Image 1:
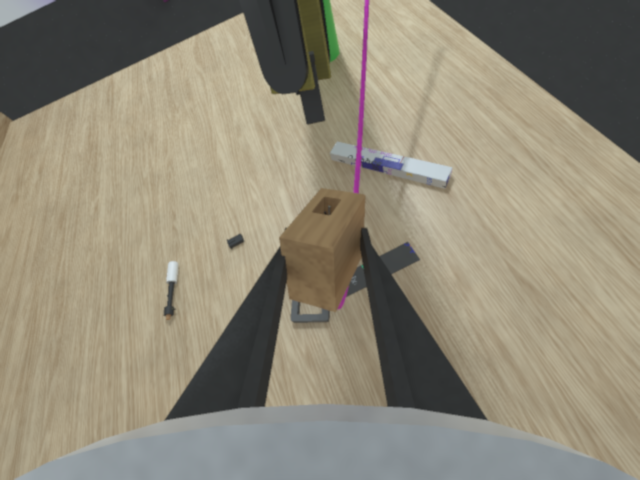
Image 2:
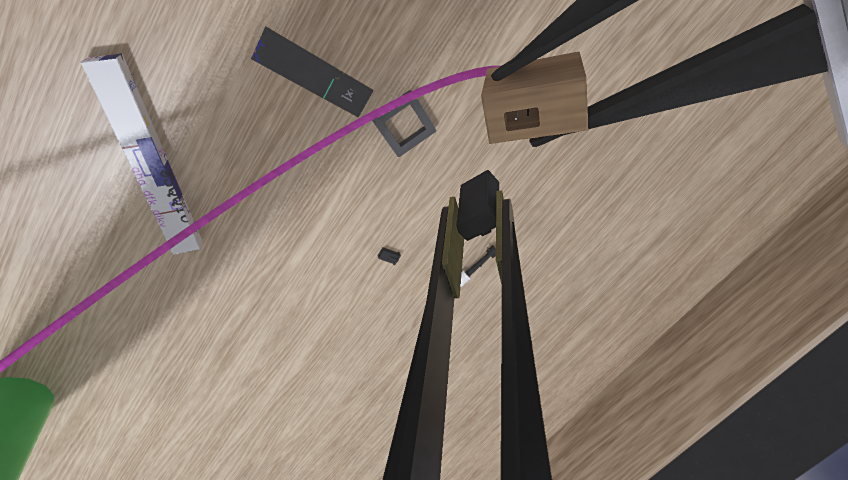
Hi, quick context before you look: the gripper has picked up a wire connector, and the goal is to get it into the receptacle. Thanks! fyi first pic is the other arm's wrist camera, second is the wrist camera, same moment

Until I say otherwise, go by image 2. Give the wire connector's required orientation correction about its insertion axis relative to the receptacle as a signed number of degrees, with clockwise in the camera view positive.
25°
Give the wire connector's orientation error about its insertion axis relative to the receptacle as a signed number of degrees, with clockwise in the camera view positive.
-25°
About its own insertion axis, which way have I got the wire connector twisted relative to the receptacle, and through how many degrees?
Counterclockwise, through 25 degrees.
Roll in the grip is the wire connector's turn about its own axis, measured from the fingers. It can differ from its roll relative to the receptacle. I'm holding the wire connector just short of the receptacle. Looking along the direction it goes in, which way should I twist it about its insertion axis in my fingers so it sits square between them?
Clockwise
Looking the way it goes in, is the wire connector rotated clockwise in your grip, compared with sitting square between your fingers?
No
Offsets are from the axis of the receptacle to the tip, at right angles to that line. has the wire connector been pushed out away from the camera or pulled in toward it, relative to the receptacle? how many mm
pushed out away from the camera, 12.0 mm
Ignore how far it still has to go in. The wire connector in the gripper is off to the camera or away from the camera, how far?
Away from the camera, 12.0 mm.
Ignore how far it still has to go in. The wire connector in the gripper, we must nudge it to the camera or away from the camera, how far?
To the camera, 12.0 mm.
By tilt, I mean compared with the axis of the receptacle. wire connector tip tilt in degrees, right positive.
-4
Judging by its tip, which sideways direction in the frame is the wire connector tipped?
Left
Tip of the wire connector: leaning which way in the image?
Left
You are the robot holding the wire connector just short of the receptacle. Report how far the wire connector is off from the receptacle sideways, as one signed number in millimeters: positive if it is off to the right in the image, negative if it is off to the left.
-11.5 mm
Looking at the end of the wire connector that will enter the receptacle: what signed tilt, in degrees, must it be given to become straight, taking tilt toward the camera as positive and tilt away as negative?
-8°
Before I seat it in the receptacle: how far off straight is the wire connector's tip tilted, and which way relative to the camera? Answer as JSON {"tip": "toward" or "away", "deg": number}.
{"tip": "toward", "deg": 8}
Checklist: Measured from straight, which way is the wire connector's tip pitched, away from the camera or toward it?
The tip is pitched 8° toward the camera.
